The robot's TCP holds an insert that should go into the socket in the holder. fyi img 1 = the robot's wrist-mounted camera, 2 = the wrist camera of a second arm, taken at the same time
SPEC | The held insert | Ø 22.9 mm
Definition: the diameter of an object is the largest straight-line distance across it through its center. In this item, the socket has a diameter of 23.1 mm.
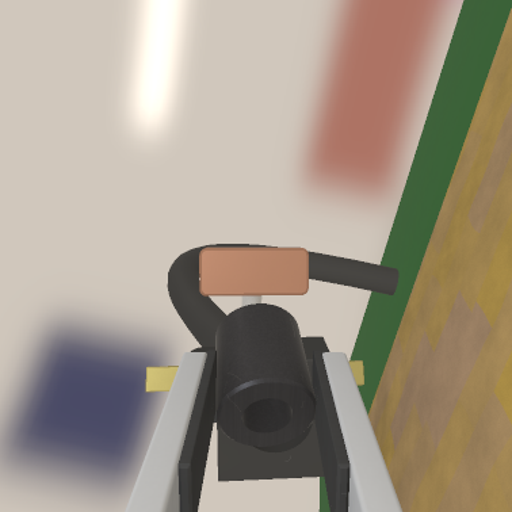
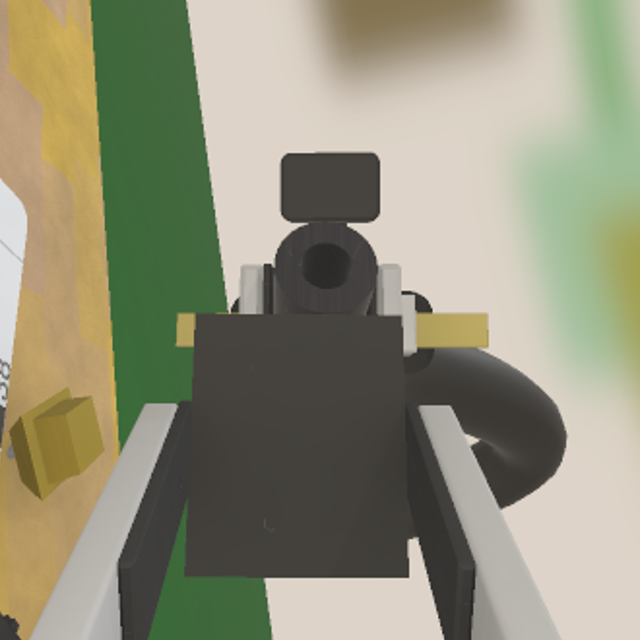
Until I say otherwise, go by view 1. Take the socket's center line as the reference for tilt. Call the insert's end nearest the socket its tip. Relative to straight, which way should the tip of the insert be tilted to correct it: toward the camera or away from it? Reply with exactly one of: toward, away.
away

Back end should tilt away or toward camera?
toward

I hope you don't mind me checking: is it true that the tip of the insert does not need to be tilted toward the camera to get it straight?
Yes

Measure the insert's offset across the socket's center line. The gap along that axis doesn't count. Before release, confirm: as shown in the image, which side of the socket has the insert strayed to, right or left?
Left

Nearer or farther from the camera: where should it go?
farther
